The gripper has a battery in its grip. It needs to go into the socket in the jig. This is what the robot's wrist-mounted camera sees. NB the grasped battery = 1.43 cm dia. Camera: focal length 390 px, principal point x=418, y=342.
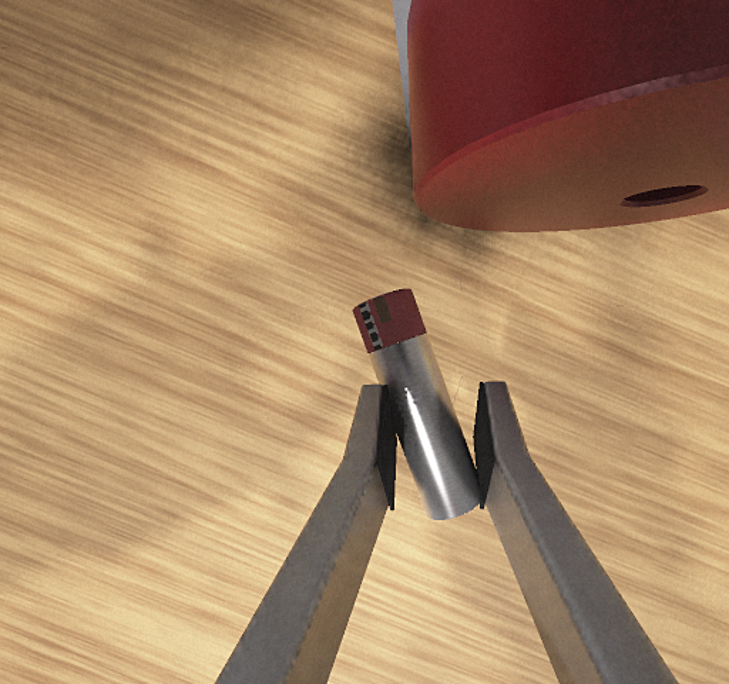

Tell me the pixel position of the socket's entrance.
x=661, y=197

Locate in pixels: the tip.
x=381, y=298

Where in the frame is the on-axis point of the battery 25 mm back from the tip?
x=418, y=401

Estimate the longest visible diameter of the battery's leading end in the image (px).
63

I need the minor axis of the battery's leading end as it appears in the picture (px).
8

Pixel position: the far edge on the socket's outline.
x=650, y=205

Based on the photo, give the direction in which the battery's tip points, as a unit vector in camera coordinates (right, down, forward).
[-0.34, -0.94, -0.02]

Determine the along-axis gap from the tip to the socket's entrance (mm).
20

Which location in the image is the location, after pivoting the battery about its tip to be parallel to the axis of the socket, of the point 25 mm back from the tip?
x=387, y=406

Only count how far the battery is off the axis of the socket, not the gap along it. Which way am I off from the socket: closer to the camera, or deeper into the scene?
Closer to the camera.

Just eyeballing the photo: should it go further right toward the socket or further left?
It should go further right.

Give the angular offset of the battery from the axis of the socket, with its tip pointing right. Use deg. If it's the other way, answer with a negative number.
-18

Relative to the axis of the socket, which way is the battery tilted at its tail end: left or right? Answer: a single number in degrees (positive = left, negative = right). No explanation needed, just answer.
-18
